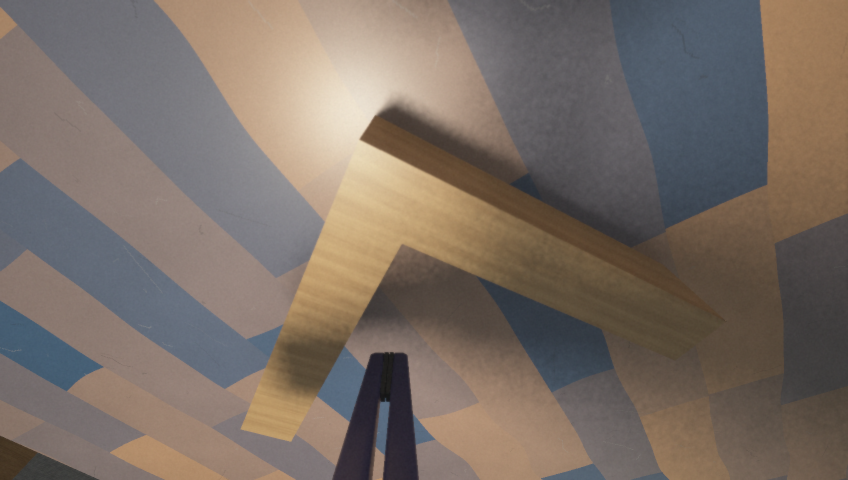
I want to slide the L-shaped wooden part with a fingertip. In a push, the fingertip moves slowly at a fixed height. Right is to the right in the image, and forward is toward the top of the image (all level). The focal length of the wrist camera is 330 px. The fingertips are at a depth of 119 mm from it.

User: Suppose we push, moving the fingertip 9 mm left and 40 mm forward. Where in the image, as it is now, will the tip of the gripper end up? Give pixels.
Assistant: (351, 264)

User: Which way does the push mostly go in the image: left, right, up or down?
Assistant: up

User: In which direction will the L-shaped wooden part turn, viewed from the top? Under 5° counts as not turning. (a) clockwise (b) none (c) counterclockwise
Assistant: a

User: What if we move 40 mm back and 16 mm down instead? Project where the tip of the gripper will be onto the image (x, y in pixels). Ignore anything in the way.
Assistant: (396, 387)
